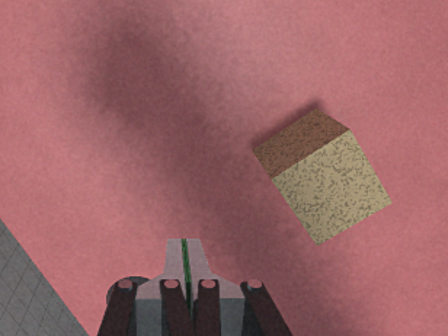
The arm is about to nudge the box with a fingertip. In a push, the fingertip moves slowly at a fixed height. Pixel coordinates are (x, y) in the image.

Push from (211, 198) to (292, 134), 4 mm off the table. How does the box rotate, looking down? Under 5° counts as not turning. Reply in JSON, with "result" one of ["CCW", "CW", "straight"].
{"result": "CW"}
